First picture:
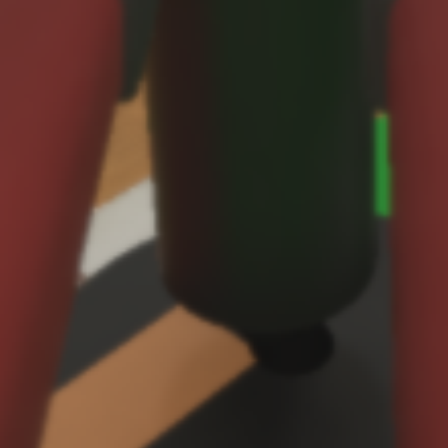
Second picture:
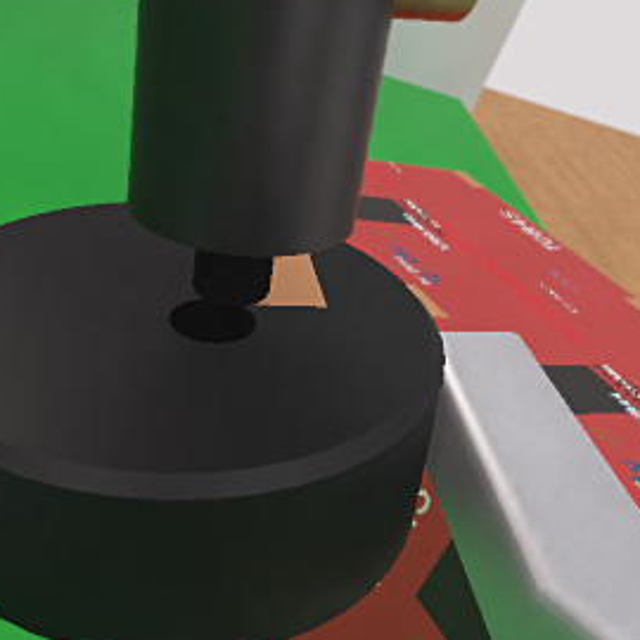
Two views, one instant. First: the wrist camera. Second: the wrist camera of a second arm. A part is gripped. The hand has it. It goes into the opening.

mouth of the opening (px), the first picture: (291, 343)
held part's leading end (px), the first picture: (271, 319)
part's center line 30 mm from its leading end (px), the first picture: (257, 23)
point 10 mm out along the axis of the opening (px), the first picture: (294, 251)
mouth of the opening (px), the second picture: (212, 320)
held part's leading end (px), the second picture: (230, 289)
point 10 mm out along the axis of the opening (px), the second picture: (219, 211)
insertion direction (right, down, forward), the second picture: [-0.01, 0.88, 0.47]
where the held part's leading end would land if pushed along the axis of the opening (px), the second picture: (228, 314)
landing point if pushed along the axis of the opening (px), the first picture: (270, 341)

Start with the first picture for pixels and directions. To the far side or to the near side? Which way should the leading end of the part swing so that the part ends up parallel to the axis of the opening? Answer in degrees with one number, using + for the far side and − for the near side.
0.3

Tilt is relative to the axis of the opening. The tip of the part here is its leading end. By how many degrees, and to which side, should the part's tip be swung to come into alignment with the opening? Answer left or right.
3.0 degrees, left

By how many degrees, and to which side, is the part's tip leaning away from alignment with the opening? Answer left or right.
3.0 degrees, right
